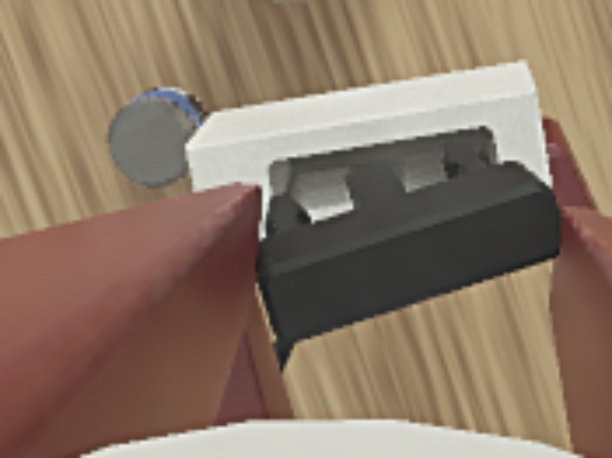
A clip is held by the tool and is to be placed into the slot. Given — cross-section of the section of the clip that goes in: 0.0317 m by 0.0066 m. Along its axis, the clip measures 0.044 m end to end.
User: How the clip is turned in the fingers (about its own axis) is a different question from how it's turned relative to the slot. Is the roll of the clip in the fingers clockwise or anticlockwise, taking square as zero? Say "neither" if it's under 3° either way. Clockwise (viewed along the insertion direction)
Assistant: anticlockwise
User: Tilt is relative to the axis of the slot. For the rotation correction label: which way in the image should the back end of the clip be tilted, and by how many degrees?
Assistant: Left, 9°
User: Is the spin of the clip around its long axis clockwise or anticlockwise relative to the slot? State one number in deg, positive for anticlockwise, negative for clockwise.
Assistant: 6
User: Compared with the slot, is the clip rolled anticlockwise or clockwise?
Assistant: anticlockwise
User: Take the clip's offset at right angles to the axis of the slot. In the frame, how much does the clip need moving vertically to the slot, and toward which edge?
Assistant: 1.9 mm, toward the top edge
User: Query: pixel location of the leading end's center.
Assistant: [371, 189]
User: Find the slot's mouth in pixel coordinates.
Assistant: [383, 170]
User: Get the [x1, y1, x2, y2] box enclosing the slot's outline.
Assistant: [265, 124, 501, 215]
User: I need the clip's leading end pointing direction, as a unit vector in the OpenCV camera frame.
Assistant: [-0.15, -0.16, 0.98]
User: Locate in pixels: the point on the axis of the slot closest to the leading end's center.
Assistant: [382, 176]
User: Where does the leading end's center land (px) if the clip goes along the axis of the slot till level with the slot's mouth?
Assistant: [372, 183]
